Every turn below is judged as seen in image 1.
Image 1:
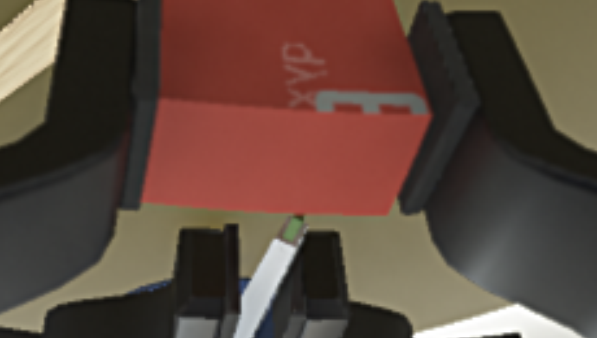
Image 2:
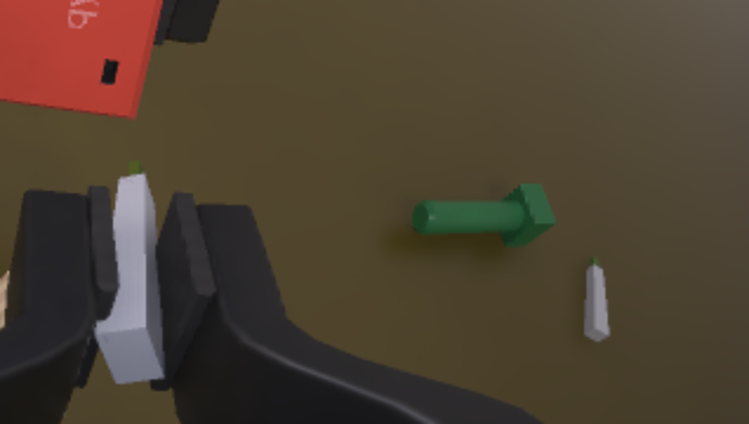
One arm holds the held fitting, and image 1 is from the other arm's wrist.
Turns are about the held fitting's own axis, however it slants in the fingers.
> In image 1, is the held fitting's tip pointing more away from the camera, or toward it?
Toward

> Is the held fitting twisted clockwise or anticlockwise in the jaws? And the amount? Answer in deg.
27° clockwise
